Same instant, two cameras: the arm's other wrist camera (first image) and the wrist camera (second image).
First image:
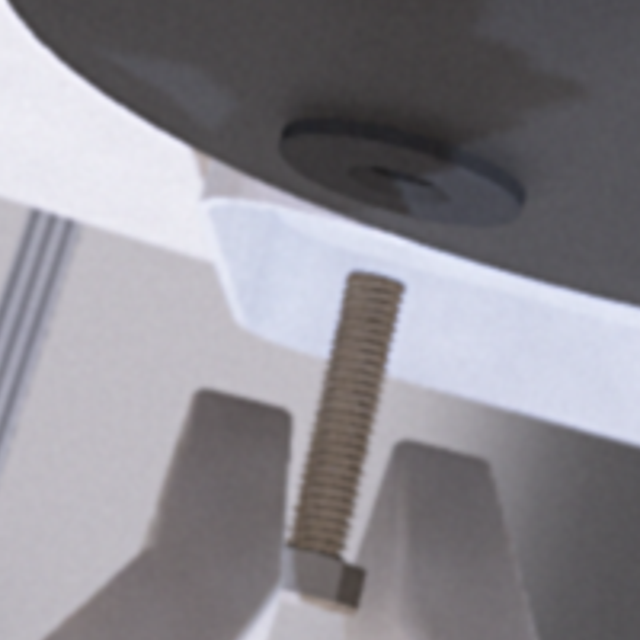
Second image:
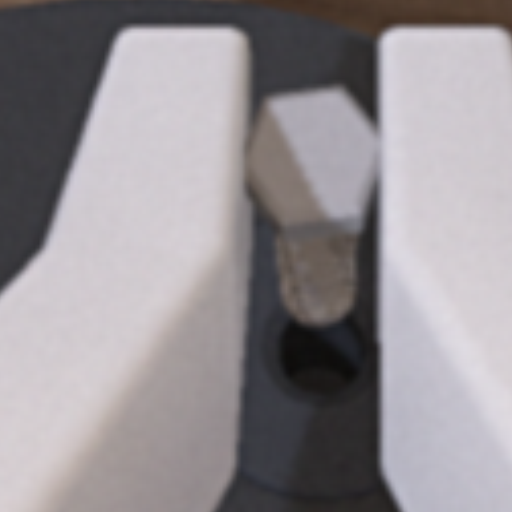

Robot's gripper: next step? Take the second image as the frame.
Swing the grasped object's back end 2.2 deg right, pivoting on its tip. Shift the grasped object 0.7 mm right and 1.4 mm to the near side. Then slide it straight in.
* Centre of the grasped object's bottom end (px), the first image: x=376, y=279
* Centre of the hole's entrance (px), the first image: x=398, y=185
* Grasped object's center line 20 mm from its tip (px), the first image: x=328, y=491
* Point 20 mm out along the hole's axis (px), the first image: x=341, y=390
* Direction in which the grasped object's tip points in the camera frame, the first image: [0.22, -0.92, 0.32]
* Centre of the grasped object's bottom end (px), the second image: x=318, y=289
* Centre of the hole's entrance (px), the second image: x=322, y=344
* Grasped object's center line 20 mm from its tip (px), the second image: x=314, y=202
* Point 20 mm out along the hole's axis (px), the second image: x=330, y=259
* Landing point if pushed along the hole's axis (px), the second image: x=315, y=326
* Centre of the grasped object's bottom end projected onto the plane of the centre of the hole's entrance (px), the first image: x=401, y=190

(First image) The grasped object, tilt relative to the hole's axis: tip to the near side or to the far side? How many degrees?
1.0 deg to the far side
